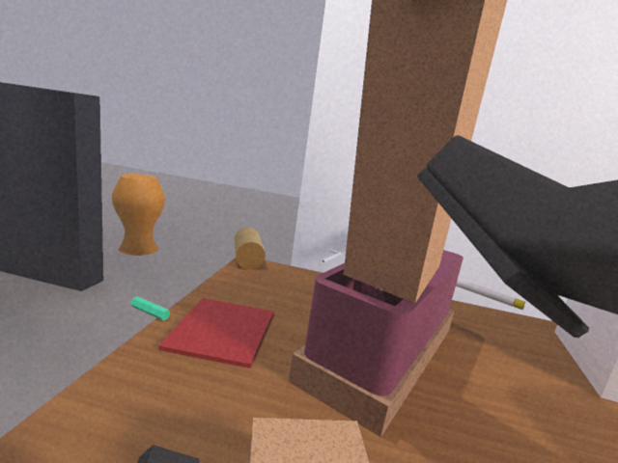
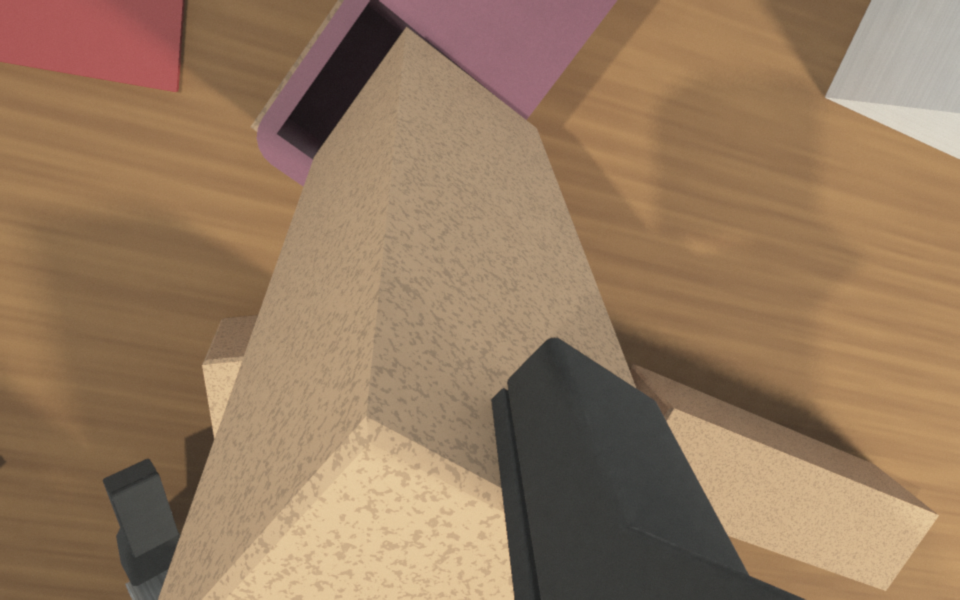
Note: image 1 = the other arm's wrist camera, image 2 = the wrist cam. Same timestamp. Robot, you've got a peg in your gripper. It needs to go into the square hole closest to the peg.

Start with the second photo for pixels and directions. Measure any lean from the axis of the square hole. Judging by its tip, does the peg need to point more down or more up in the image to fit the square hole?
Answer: down

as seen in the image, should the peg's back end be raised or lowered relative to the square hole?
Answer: it should be raised.

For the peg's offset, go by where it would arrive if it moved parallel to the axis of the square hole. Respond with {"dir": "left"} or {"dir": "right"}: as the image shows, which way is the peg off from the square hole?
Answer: {"dir": "right"}

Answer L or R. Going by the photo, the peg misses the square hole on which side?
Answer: R

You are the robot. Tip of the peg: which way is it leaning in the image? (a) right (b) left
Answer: a

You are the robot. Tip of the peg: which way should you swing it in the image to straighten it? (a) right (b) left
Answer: b

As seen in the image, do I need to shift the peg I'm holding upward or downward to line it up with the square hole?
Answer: upward

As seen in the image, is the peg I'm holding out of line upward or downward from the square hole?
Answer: downward
